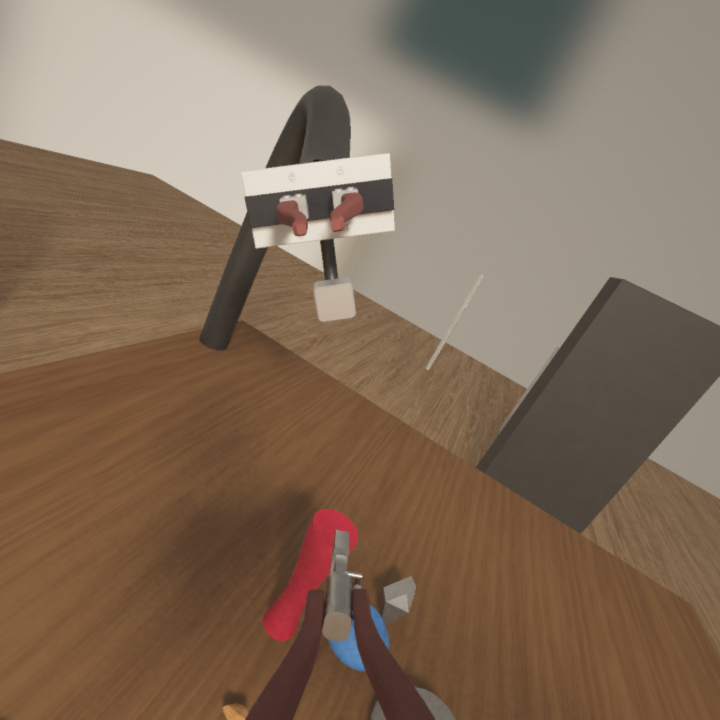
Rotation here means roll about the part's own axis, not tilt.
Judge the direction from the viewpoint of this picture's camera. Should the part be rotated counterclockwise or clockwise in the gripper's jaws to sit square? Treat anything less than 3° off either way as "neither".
counterclockwise
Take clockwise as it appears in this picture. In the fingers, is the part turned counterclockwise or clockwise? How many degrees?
10° clockwise
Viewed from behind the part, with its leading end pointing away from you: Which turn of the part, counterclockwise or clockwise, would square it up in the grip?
counterclockwise
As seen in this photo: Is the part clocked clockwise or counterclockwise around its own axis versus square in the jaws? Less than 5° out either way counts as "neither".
clockwise
